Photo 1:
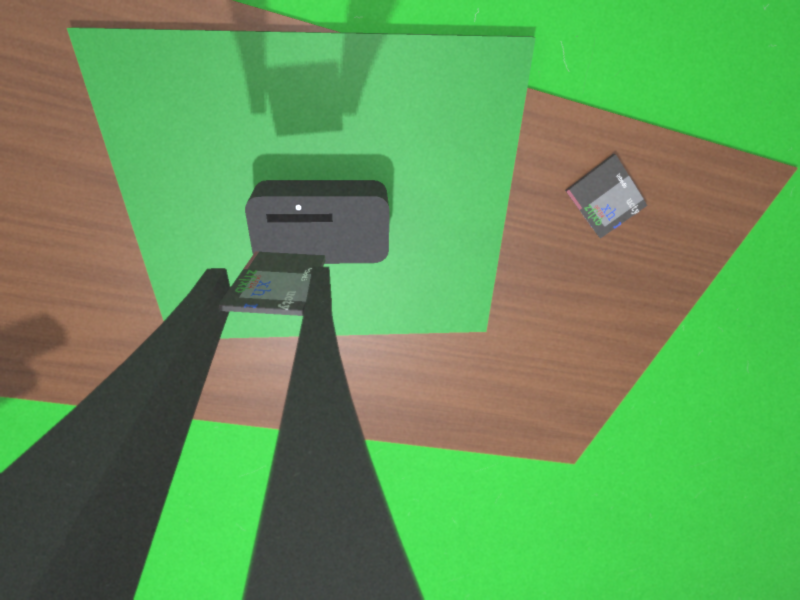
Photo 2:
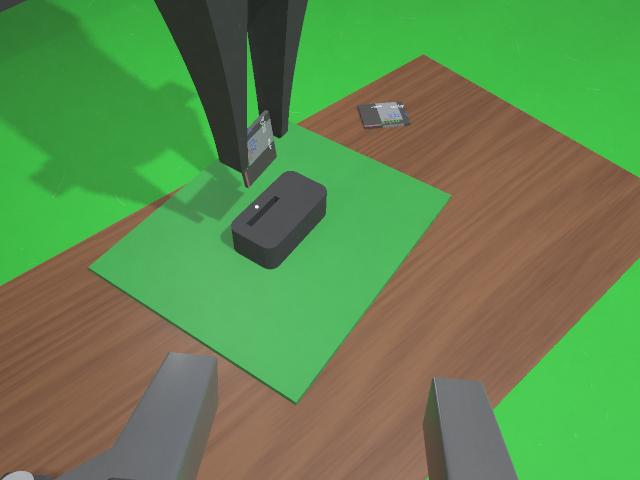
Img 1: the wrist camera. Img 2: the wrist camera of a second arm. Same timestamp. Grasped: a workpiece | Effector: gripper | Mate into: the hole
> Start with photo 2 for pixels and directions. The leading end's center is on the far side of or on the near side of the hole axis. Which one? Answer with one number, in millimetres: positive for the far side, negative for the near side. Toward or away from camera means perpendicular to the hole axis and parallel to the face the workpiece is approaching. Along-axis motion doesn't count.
-0.4
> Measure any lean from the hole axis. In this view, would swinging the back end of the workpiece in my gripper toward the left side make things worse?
Yes
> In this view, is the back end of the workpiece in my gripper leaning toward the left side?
Yes
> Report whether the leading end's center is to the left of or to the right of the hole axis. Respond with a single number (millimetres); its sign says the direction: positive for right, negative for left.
0.4
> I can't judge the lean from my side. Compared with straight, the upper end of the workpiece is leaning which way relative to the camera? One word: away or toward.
toward
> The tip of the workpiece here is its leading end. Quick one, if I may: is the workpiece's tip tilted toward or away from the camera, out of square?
Away
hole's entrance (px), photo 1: [299, 218]
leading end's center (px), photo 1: [290, 255]
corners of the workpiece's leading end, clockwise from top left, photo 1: [255, 251], [325, 255], [325, 260], [256, 256]
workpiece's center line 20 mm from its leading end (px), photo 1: [273, 287]
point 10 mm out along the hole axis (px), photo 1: [296, 229]
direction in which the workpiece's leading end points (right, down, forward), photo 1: [0.07, -0.55, 0.83]
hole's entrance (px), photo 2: [263, 210]
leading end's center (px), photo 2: [261, 171]
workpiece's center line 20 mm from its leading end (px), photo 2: [255, 144]
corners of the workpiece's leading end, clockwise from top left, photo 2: [273, 155], [277, 157], [248, 188], [245, 186]
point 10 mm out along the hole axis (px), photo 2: [262, 197]
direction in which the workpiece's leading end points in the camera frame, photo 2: [0.05, 0.55, 0.83]
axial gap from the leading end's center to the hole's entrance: 29.0 mm
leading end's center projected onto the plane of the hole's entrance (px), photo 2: [264, 211]
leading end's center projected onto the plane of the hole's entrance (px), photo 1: [299, 219]
